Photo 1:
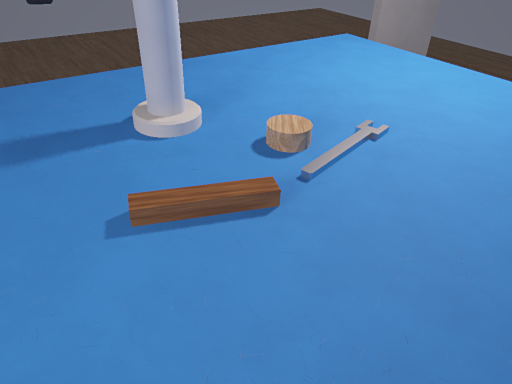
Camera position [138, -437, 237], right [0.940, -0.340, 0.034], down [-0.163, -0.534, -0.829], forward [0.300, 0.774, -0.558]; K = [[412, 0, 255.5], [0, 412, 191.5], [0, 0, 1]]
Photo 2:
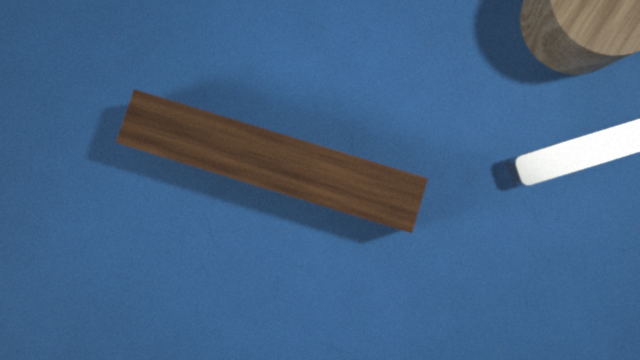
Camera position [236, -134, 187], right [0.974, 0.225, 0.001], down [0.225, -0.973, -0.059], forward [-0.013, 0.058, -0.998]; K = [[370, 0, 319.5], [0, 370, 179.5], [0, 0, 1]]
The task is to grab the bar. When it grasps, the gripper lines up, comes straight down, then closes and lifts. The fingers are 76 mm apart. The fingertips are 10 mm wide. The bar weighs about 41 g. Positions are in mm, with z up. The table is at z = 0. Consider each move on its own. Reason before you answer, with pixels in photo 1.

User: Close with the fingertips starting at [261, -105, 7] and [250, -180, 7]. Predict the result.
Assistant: Open fingertips: [250, 184] and [266, 231]
Their height above the table: 7 mm
Way in: clear.
The fingers overlap it by 12 mm from their tips.
Width at the pads: 26 mm
Once gripped, the pads press on it head-on.
Weight: about 41 g
Center of mass: [206, 200], 48 mm horizontally from the middle of where it's gripped
The pads can hold that.
Answer: It's held firmly, and lifts cleanly.

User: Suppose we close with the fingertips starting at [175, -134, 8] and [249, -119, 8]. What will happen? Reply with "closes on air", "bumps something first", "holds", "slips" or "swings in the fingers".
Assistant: Open fingertips: [171, 216] and [244, 193]
Their height above the table: 8 mm
Way in: a finger hits the bar at [246, 181].
Answer: bumps something first
